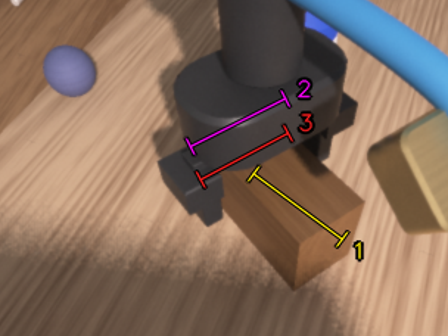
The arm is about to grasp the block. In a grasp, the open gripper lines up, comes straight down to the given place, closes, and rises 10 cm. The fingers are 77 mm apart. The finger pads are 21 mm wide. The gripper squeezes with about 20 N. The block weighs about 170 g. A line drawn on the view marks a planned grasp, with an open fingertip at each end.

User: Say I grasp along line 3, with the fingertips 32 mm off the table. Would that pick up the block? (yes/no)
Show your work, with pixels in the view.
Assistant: Open fingertips: [200, 179] and [288, 133]
Way in: clear.
The fingers overlap it by 28 mm from their tips.
Width at the pads: 49 mm
Once gripped, the pads press on it head-on.
Weight: about 170 g
Center of mass: [280, 200], 45 mm horizontally from the middle of where it's gripped
The pads can hold that.
Answer: yes
